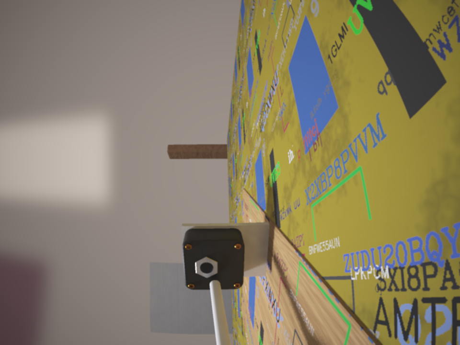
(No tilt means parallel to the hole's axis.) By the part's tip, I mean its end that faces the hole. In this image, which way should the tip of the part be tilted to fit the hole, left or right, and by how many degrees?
Right, 4 degrees
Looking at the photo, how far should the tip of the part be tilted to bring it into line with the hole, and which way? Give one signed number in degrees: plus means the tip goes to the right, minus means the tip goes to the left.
4°
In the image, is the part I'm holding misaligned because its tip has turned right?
No
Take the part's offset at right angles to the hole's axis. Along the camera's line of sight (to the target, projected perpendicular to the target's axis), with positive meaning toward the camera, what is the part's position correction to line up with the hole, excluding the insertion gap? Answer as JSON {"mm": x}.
{"mm": 13.6}
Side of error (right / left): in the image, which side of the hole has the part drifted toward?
Right
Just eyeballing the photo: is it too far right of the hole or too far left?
It's too far right.
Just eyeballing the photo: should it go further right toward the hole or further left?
It should go further left.
